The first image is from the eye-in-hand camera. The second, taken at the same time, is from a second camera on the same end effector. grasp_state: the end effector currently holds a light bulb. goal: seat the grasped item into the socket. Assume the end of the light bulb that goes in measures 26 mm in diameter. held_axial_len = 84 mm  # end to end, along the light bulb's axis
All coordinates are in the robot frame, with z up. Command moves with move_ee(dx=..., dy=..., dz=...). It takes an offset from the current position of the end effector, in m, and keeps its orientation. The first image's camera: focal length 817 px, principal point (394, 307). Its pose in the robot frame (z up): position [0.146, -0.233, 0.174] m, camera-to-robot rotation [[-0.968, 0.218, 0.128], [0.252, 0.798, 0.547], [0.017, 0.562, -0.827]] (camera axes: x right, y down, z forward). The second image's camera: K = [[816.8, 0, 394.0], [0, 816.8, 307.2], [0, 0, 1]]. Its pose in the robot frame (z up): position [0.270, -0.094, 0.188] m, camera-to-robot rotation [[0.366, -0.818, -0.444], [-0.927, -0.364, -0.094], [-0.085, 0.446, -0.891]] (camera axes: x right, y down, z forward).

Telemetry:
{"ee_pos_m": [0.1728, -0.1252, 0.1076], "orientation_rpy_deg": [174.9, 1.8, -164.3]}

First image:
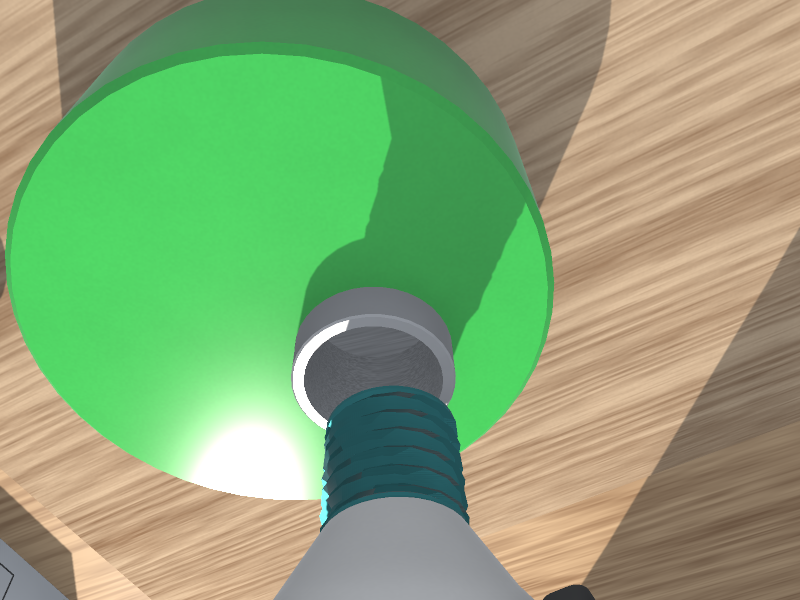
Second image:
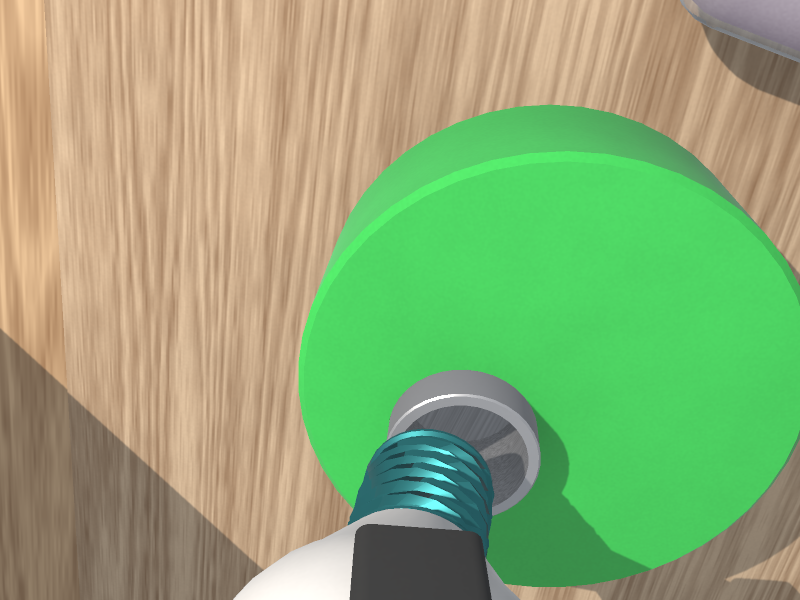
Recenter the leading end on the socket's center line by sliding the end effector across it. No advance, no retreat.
move_ee(dx=0.0018, dy=-0.0060, dz=0.0000)
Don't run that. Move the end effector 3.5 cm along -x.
move_ee(dx=-0.0350, dy=0.0000, dz=0.0000)
